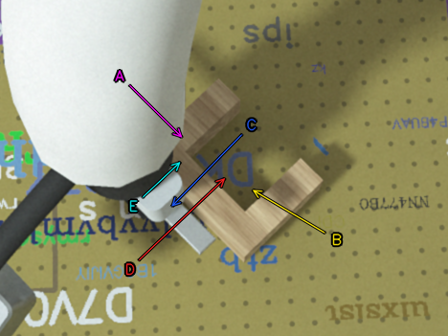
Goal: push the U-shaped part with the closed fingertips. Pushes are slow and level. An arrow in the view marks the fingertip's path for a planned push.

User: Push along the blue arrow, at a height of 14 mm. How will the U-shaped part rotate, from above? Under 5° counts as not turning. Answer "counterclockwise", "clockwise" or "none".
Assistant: counterclockwise
